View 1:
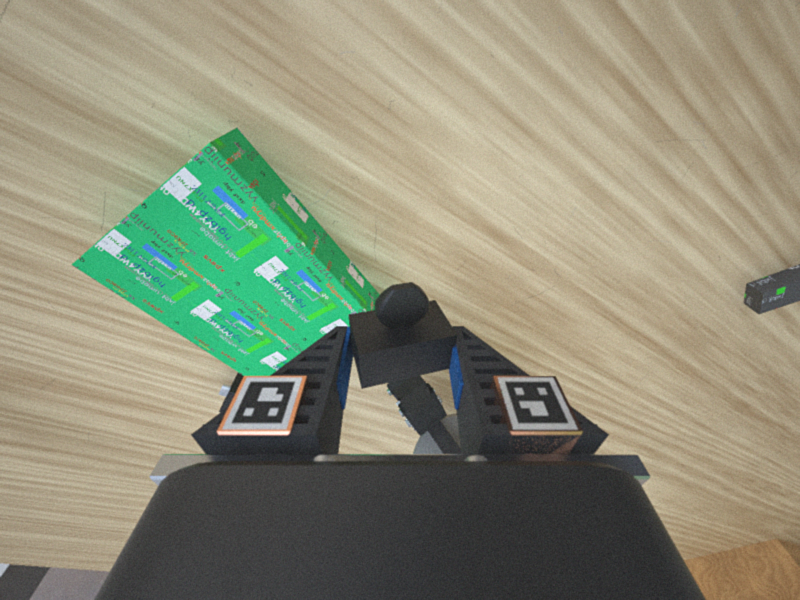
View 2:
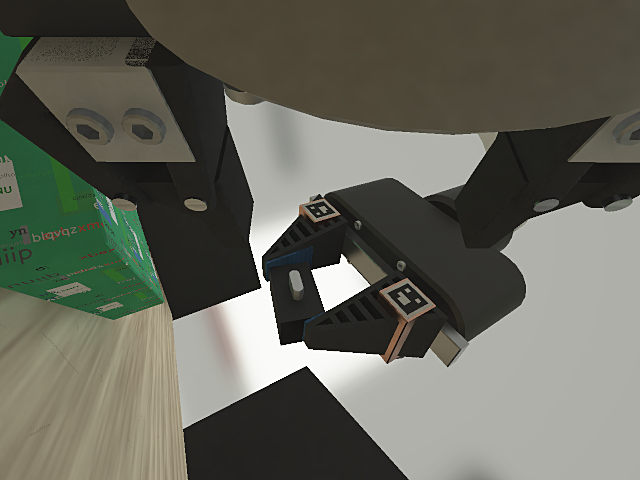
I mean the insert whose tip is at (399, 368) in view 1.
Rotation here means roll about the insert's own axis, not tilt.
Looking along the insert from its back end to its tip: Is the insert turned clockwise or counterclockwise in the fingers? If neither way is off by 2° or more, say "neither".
Counterclockwise
